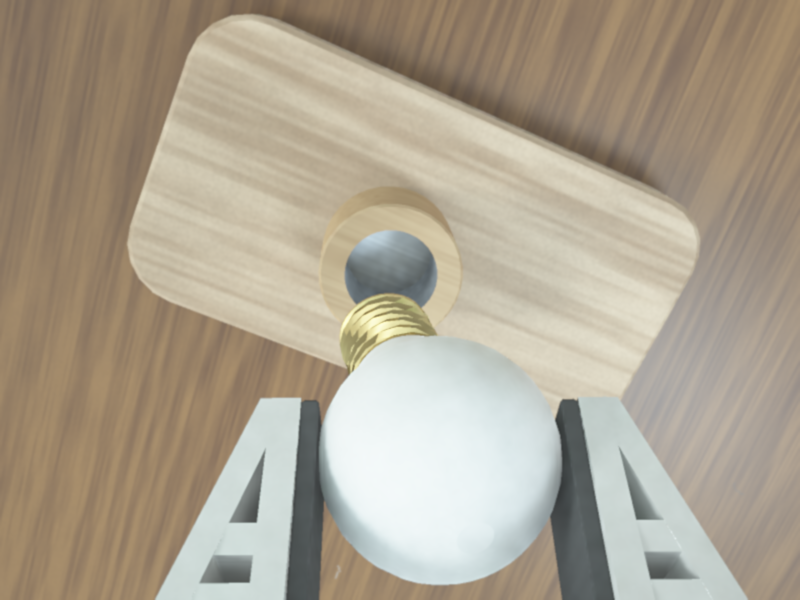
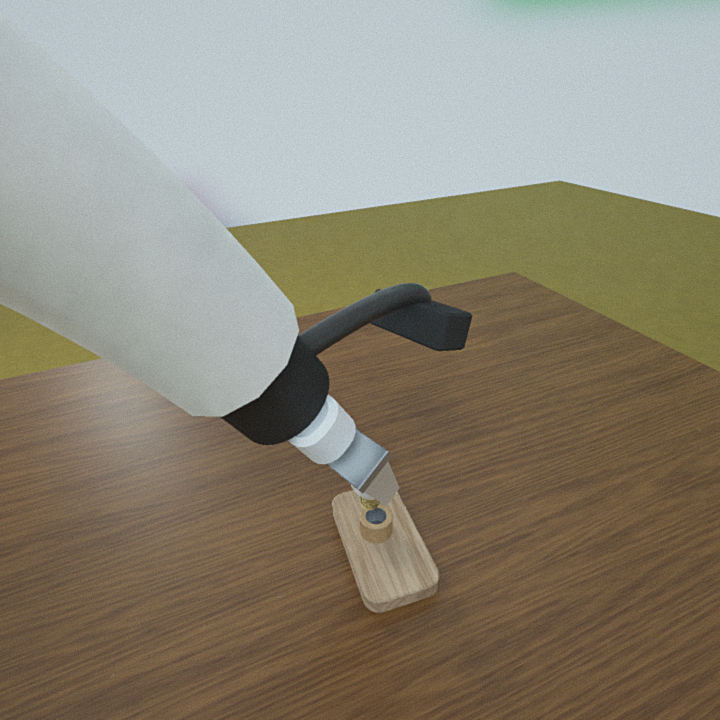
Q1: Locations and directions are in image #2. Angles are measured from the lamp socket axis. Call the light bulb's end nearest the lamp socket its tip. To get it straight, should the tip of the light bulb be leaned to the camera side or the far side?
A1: Lean it 12.1° to the camera side.
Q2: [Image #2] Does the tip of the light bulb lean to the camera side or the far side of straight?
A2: It leans to the far side, by 12.1°.
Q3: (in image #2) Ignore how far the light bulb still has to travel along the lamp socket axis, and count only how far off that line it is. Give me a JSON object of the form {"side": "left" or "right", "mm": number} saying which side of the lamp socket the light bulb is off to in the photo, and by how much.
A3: {"side": "left", "mm": 4.0}
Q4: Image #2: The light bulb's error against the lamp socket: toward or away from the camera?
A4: Toward
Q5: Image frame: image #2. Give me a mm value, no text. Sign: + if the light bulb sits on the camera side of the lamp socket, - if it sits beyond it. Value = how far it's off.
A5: 1.4
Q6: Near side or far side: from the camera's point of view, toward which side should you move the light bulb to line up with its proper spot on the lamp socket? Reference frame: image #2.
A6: Far side
